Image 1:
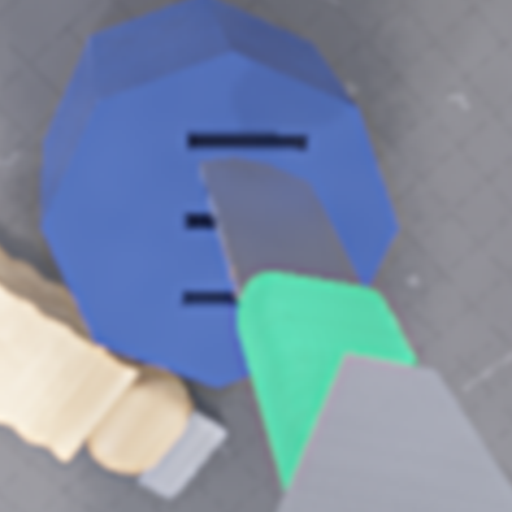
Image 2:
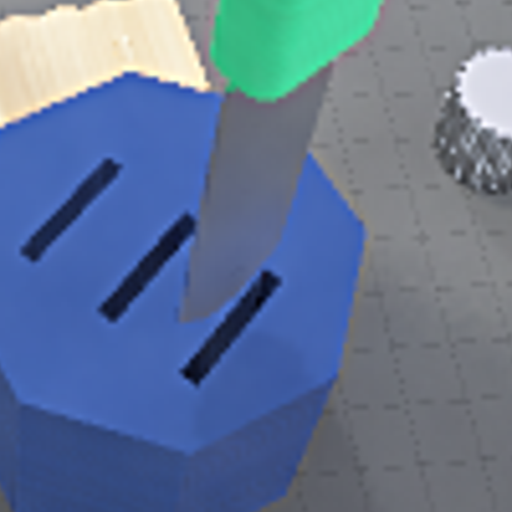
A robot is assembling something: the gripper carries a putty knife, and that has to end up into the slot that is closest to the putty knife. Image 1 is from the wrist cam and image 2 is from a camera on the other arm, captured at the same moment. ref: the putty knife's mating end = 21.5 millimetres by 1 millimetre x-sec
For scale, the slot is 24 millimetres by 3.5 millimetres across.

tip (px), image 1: [249, 161]
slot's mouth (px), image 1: [248, 141]
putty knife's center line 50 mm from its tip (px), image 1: [289, 257]
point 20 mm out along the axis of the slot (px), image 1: [261, 174]
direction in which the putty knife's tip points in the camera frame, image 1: [-0.20, -0.39, 0.90]
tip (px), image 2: [222, 304]
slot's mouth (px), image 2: [232, 325]
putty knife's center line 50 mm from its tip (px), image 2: [266, 135]
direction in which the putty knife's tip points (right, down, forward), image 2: [-0.03, 0.61, 0.79]
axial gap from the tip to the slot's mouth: 0.004 m
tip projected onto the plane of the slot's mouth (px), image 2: [219, 315]
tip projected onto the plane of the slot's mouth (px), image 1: [247, 154]
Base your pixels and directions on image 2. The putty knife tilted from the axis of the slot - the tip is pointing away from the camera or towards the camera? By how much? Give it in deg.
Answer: 0.0°
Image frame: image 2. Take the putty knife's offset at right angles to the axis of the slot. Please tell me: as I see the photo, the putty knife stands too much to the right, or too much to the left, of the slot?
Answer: Too much to the left
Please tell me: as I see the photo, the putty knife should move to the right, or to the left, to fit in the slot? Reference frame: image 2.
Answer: To the right
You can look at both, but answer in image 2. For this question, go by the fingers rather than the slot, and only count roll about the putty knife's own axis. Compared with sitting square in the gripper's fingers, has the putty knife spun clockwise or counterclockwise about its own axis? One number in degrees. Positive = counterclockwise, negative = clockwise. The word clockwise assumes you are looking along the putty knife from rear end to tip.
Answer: -2.7
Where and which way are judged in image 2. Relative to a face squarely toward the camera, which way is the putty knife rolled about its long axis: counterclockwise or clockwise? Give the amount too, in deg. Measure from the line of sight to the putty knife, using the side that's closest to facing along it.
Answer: clockwise, 32.7°
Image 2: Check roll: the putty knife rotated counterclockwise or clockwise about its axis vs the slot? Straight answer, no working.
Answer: clockwise
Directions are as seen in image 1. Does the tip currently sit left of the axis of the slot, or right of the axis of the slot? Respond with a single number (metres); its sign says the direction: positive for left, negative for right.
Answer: 0.001
